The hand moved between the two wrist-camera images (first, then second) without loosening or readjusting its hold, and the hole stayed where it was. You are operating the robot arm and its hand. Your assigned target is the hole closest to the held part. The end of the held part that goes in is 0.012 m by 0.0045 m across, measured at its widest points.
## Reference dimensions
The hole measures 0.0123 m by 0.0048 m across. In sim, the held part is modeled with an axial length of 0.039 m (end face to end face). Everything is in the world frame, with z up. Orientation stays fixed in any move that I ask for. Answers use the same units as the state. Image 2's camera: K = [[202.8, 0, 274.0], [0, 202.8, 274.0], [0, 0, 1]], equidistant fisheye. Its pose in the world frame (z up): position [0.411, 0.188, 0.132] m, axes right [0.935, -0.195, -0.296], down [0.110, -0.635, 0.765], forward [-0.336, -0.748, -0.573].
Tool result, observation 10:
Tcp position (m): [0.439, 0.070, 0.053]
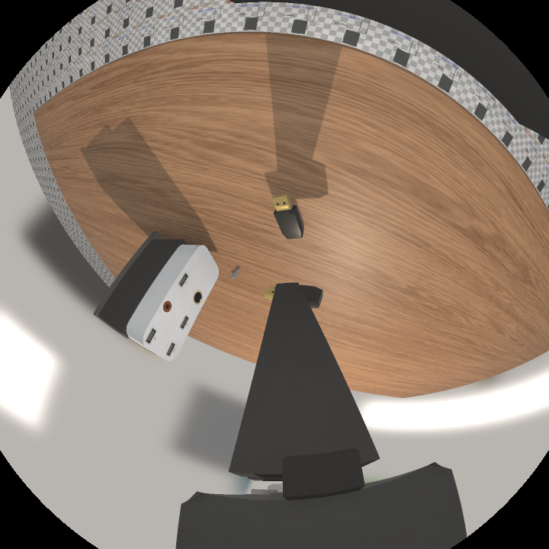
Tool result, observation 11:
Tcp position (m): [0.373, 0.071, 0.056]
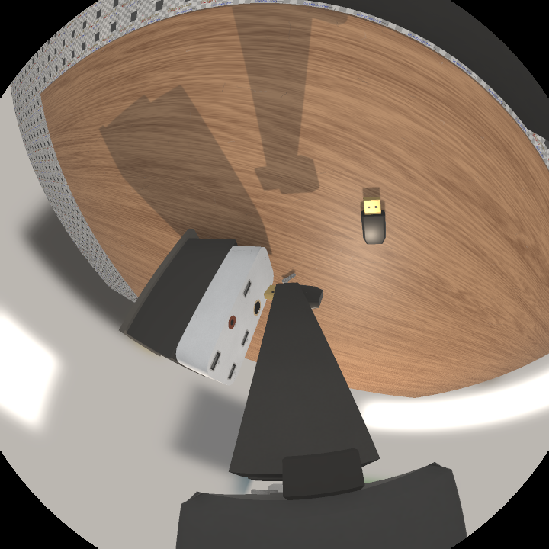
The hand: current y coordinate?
0.071
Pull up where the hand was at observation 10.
[0.439, 0.070, 0.053]
